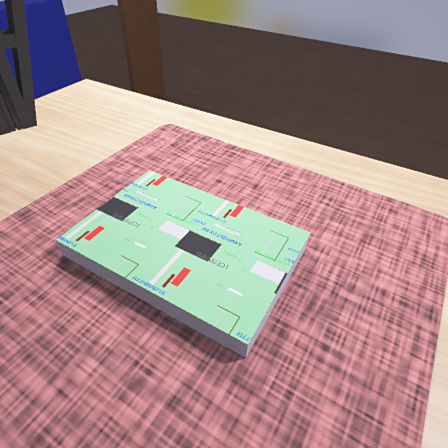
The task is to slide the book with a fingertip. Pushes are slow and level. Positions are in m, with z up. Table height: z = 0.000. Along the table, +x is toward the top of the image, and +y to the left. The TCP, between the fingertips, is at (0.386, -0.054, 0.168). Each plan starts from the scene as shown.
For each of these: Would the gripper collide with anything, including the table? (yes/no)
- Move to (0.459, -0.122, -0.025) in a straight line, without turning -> yes
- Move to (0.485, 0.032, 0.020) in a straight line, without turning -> no
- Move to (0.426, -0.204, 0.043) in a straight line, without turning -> no
